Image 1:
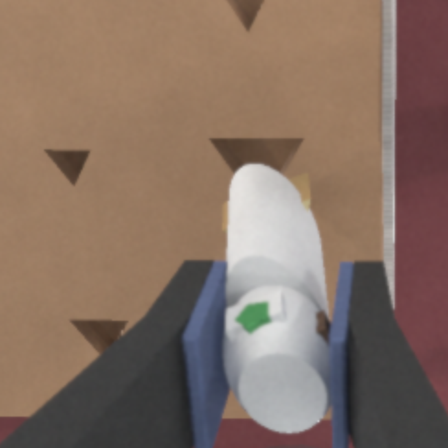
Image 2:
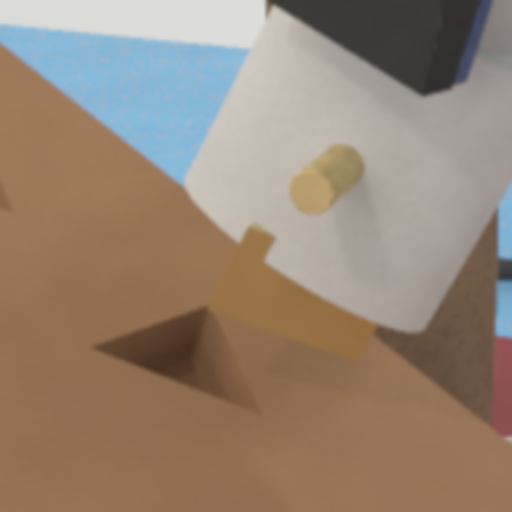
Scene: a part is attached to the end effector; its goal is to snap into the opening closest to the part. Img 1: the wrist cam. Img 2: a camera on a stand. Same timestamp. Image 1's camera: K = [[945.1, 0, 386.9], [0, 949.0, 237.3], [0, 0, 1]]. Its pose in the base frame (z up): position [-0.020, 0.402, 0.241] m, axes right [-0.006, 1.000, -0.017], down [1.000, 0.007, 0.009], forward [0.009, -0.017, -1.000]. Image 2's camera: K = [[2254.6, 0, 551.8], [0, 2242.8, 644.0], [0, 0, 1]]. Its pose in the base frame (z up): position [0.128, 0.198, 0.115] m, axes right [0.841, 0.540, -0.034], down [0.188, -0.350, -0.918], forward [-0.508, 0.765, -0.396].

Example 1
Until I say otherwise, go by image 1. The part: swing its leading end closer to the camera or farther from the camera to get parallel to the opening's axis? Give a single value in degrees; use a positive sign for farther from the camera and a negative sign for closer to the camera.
1
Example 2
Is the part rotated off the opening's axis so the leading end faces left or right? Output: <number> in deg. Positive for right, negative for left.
-9
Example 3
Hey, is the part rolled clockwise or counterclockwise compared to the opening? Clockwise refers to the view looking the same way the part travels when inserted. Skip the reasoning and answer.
counterclockwise
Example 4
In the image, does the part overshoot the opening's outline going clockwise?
No.
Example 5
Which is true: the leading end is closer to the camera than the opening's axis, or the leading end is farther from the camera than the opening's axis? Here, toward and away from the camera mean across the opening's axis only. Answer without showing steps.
farther
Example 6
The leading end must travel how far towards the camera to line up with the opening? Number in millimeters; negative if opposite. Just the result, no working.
3.8
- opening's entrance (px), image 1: (258, 163)
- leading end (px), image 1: (275, 206)
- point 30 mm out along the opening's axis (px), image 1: (234, 236)
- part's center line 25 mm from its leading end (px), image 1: (278, 280)
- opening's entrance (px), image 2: (188, 355)
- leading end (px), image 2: (274, 309)
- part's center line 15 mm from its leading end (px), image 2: (338, 194)
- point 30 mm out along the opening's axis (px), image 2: (274, 118)
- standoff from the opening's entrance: 8.7 mm
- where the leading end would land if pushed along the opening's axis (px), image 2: (250, 373)
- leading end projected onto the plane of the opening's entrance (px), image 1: (280, 187)
